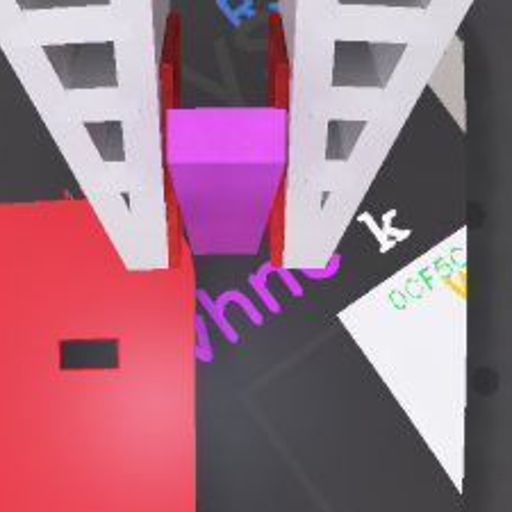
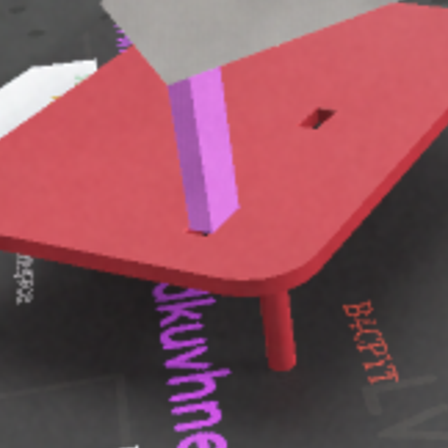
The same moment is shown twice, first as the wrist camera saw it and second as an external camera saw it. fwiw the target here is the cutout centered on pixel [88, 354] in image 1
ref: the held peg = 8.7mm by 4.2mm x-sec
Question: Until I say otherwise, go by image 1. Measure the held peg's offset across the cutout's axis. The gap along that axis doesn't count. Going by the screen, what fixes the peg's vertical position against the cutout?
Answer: Bring it lower
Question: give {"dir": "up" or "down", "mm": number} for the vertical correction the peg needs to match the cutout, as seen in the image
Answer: {"dir": "down", "mm": 16}
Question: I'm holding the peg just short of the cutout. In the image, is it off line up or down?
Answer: up
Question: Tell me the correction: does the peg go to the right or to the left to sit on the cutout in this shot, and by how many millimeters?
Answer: To the left, 21 millimeters
